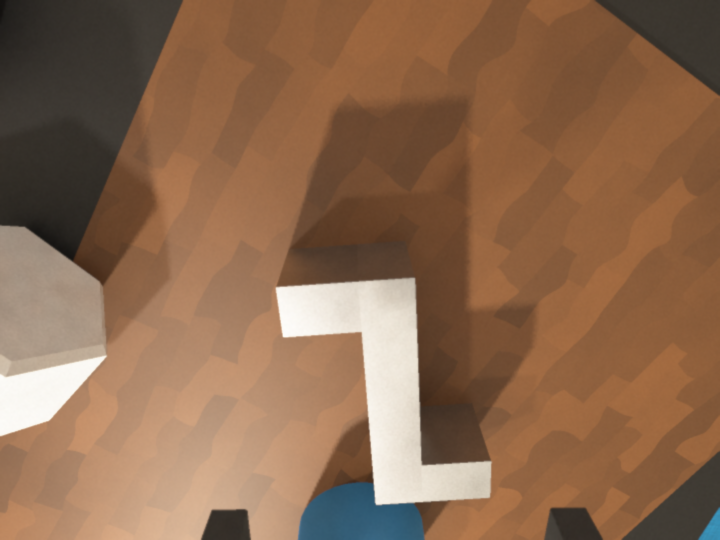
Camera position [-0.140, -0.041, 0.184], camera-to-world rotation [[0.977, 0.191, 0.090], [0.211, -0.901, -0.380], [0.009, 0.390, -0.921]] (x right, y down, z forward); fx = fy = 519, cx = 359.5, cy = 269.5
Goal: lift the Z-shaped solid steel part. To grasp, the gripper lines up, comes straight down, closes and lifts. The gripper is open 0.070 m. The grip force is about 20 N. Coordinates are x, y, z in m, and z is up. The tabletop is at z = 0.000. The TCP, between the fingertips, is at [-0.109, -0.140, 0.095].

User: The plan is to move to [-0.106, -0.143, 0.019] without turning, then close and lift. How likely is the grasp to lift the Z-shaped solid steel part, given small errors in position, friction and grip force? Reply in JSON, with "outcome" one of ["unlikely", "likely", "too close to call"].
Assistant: {"outcome": "likely"}

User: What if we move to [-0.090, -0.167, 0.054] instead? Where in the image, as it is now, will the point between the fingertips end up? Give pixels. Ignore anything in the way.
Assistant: [425, 489]

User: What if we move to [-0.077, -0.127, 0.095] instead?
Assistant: [545, 508]

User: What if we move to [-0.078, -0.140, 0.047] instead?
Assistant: [480, 416]

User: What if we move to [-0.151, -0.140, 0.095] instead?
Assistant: [220, 502]

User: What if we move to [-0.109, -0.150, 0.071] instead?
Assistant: [383, 481]

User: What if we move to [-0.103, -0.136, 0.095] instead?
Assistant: [428, 518]

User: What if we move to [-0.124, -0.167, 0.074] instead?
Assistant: [320, 523]
